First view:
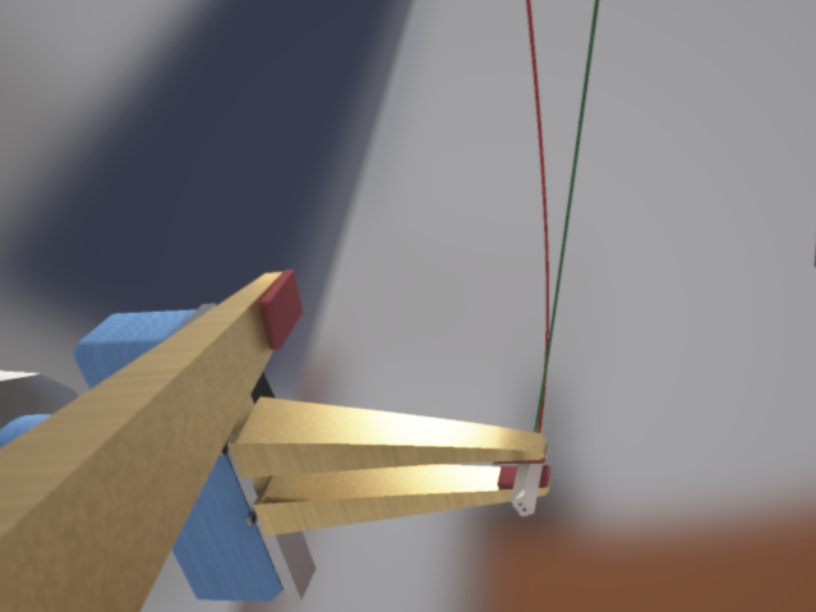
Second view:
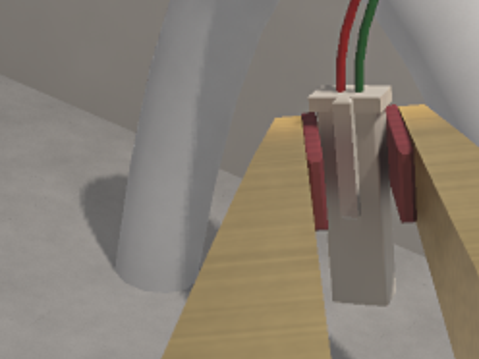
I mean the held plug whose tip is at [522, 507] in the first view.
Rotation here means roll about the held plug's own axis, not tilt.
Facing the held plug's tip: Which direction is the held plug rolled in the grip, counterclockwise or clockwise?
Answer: counterclockwise
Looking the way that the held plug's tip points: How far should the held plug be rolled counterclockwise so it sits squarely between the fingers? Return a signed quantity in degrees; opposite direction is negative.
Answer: 21
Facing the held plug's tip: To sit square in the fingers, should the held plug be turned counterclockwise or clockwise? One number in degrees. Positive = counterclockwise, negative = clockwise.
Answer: -21
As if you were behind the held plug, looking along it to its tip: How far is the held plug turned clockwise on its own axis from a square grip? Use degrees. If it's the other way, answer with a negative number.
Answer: 21
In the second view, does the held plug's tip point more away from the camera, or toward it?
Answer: away
